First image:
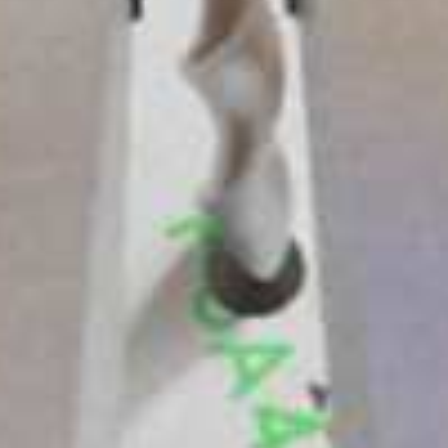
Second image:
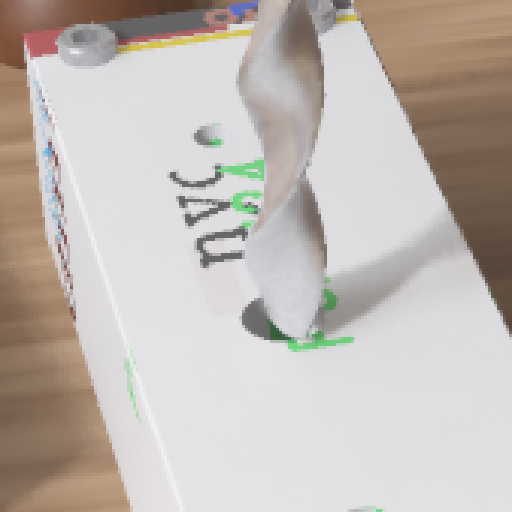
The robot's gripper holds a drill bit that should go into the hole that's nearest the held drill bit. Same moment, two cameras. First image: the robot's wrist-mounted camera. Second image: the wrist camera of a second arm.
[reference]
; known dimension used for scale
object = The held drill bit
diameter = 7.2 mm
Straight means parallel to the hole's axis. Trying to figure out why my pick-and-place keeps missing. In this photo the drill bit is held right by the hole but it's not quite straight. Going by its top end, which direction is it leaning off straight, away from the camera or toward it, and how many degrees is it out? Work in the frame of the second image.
Toward the camera, 6°
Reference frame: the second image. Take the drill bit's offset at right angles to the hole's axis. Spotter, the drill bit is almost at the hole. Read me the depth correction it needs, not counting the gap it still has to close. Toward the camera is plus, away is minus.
-1.8 mm
